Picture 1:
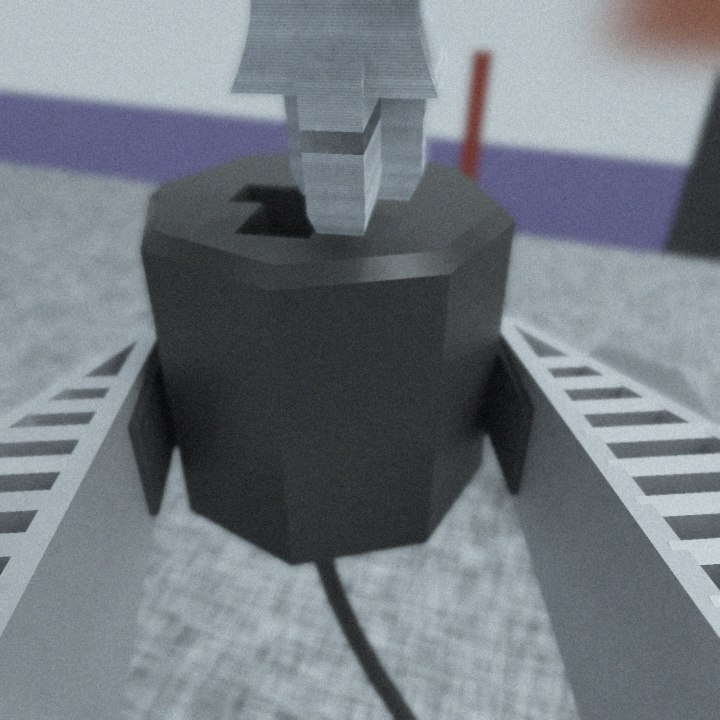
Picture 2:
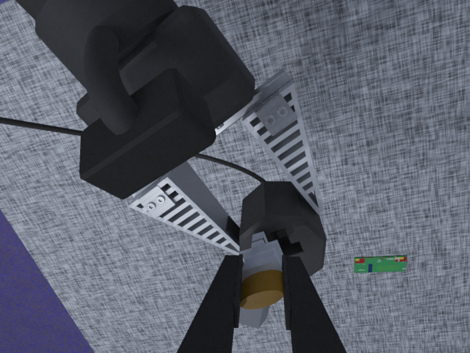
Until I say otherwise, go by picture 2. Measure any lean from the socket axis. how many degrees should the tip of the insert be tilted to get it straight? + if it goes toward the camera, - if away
+7°

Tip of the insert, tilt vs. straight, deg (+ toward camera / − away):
-7°

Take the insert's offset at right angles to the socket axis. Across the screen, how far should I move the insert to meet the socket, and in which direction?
11.1 mm to the right

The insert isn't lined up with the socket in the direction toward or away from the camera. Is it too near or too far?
Too near

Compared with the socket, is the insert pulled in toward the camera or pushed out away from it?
Pulled in
